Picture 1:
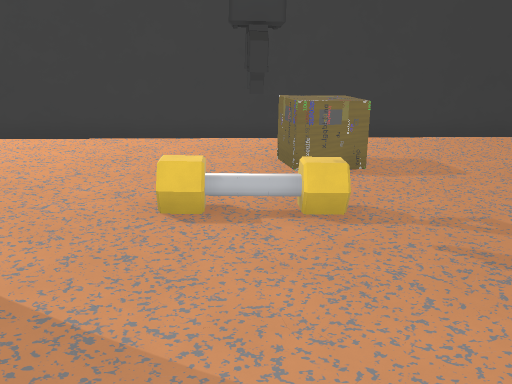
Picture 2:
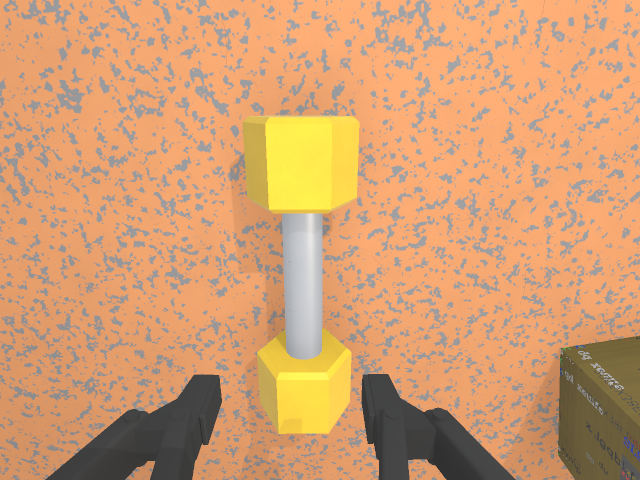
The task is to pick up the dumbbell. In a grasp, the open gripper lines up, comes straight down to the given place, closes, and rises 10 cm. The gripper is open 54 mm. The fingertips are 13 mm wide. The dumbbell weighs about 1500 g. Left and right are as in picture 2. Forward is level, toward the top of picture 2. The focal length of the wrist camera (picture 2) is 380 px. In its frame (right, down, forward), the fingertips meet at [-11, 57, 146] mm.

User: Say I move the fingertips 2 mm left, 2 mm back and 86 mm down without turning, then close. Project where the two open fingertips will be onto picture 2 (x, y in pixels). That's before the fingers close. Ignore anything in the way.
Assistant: [252, 291] and [342, 290]

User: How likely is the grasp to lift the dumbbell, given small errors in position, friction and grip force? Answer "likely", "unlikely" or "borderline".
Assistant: unlikely

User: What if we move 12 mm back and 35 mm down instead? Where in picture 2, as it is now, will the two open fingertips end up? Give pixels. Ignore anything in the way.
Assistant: [240, 358] and [352, 357]

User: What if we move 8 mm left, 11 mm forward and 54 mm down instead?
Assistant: [229, 297] and [335, 297]

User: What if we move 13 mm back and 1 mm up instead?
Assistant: [223, 417] and [360, 417]

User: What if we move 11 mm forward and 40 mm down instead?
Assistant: [239, 310] and [353, 309]
